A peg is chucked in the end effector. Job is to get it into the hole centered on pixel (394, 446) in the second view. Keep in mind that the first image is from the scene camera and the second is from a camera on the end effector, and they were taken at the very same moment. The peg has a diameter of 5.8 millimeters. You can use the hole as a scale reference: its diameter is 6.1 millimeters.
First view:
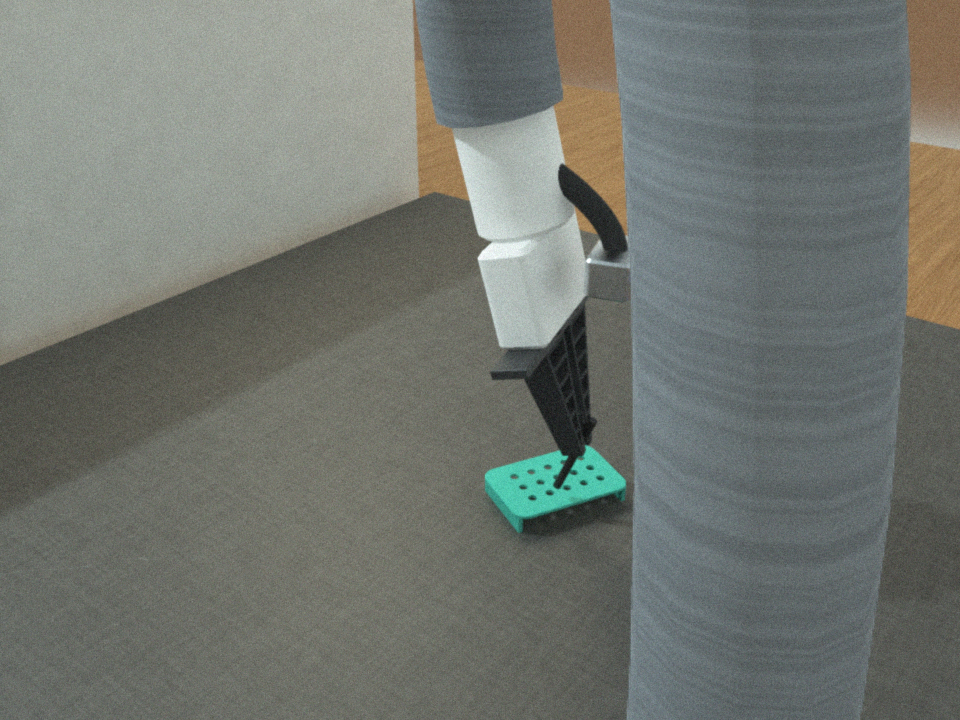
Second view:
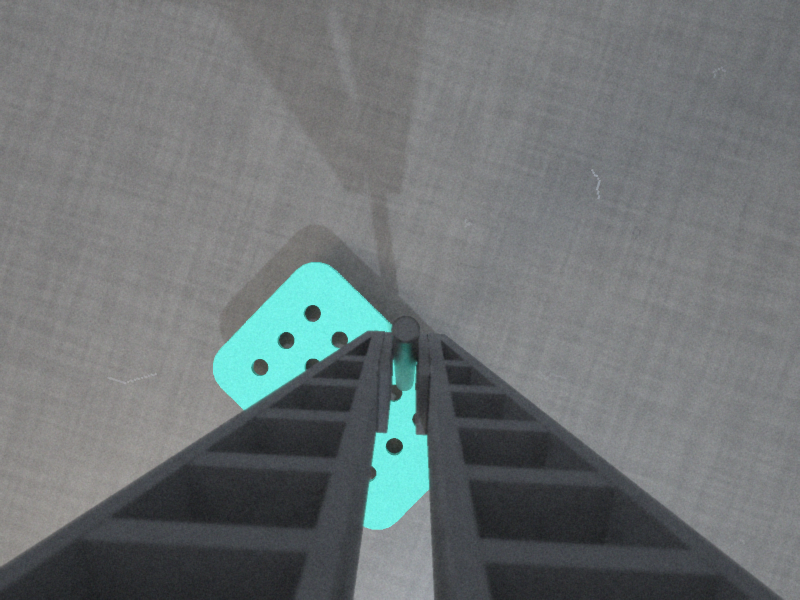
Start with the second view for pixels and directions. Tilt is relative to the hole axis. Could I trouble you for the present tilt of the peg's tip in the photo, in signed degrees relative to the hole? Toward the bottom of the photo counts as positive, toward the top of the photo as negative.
+21°

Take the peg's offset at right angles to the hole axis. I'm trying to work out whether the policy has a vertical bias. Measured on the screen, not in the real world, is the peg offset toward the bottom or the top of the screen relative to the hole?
Top

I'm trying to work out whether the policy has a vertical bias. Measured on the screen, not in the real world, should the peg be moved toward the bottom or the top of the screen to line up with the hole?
Bottom

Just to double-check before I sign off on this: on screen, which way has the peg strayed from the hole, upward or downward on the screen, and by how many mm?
Upward, 24 mm

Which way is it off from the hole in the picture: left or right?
Right
